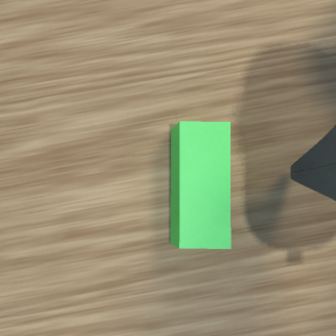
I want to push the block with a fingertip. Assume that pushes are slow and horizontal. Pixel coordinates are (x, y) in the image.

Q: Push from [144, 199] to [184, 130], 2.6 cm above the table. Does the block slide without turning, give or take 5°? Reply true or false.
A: false
